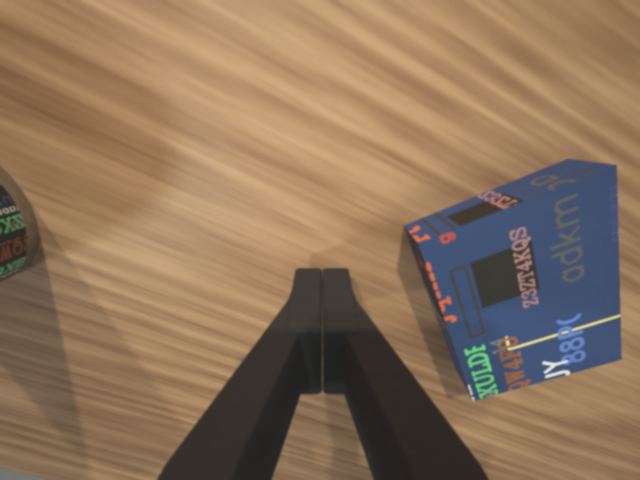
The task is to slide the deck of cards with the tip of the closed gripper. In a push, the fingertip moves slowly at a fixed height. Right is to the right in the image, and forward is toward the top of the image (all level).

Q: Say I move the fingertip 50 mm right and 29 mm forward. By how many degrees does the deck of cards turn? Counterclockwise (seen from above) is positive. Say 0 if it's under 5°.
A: -25

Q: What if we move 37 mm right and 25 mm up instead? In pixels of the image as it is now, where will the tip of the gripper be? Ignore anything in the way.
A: (431, 337)

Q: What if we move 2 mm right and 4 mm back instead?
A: (326, 302)
